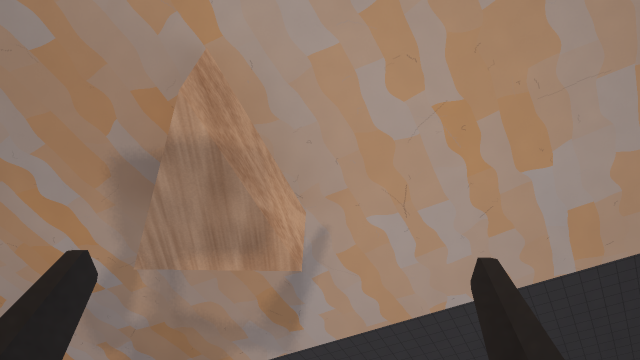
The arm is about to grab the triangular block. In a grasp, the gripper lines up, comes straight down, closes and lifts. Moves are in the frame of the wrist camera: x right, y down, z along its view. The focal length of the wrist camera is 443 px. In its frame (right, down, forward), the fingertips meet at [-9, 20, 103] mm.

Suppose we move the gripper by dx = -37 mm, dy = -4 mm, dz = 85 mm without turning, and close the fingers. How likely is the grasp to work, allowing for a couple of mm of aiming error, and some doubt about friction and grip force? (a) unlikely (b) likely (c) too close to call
c
